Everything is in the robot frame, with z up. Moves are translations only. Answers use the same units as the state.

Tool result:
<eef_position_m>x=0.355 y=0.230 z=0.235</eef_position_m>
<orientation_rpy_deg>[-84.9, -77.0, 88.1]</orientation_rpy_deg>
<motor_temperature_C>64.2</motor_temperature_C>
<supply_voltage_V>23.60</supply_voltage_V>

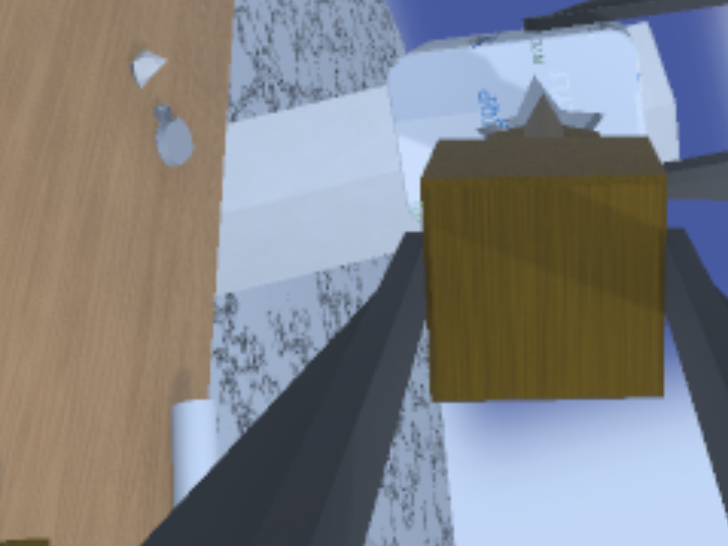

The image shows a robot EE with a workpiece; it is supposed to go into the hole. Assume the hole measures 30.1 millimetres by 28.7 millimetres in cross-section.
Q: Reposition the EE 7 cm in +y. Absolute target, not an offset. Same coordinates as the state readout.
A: x=0.355 y=0.300 z=0.235
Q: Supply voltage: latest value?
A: 23.60 V
